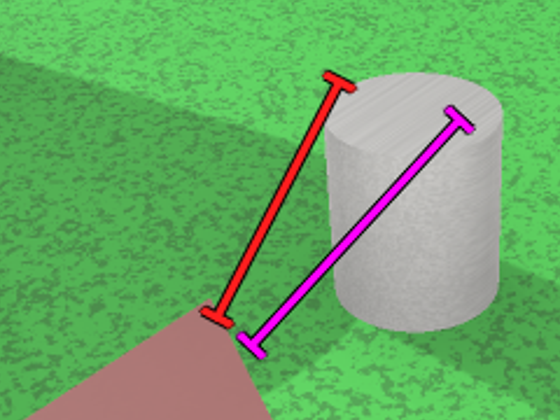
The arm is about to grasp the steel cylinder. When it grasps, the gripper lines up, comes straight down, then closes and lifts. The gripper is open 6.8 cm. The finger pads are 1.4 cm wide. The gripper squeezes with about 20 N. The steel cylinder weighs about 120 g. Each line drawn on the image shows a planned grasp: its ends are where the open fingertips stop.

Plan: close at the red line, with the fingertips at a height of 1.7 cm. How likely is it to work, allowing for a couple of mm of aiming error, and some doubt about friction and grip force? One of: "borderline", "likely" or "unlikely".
unlikely
